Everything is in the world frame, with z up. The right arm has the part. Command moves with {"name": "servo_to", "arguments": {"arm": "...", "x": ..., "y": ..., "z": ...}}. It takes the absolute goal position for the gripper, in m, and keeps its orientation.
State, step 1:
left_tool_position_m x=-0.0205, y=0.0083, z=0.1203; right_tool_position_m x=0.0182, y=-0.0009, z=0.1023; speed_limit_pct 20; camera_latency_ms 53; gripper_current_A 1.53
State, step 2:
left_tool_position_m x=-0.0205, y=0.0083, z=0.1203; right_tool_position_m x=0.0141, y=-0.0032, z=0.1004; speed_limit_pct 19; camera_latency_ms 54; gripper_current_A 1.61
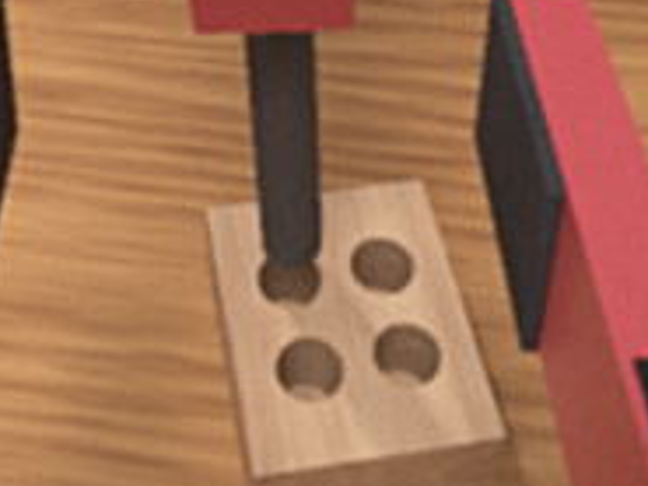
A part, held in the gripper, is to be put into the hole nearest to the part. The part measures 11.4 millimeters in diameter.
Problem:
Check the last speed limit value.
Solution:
19%
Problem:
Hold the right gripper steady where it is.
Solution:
{"name": "servo_to", "arguments": {"arm": "right", "x": 0.0141, "y": -0.0032, "z": 0.1004}}
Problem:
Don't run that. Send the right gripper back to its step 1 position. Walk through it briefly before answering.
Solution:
Now at x=0.0141, y=-0.0032, z=0.1004
Move by x=0.0041, y=0.0023, z=0.0019
x: 0.0141 + 0.0041 = 0.0182
y: -0.0032 + 0.0023 = -0.0009
z: 0.1004 + 0.0019 = 0.1023
So: {"name": "servo_to", "arguments": {"arm": "right", "x": 0.0182, "y": -0.0009, "z": 0.1023}}
